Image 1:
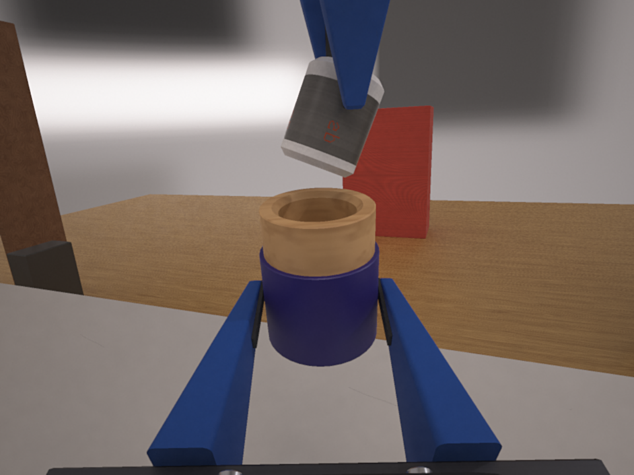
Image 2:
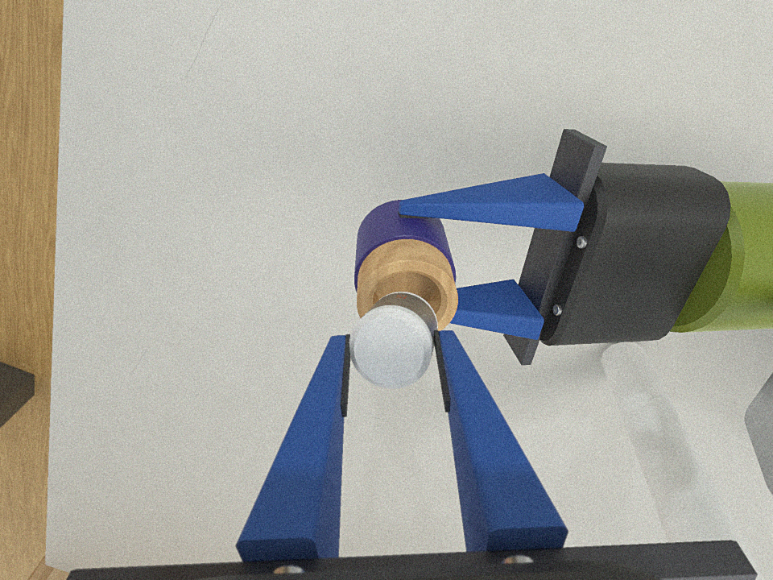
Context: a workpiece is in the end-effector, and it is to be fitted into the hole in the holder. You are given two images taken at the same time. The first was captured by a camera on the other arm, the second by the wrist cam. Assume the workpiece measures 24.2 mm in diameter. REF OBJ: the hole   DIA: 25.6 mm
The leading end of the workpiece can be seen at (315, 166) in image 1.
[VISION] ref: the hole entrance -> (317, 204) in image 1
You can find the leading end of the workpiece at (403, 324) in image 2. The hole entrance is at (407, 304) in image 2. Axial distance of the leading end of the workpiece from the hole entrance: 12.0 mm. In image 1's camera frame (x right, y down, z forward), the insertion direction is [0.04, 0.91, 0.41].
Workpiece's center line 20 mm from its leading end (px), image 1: (337, 104)
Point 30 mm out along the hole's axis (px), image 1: (313, 107)
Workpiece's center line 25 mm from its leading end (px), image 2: (391, 346)
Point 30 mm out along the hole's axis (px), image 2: (412, 360)
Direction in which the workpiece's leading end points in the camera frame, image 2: [0.17, -0.17, 0.97]
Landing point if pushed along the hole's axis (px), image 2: (401, 304)
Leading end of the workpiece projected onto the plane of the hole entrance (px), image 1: (316, 202)
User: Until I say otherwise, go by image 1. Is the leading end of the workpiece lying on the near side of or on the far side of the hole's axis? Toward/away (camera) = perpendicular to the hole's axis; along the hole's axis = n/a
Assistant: Far side
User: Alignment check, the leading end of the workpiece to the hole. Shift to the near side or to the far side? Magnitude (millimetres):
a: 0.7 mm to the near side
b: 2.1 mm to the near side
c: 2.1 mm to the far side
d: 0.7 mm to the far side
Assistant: b
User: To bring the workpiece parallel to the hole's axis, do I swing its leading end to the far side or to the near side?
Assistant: Far side
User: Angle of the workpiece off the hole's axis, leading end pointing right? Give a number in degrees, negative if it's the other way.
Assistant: -22.5
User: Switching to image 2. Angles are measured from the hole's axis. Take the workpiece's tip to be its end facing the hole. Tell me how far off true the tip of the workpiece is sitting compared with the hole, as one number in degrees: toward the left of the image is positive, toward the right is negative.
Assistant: -8.9°
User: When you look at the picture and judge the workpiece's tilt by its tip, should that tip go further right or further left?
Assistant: The tip should go further left.
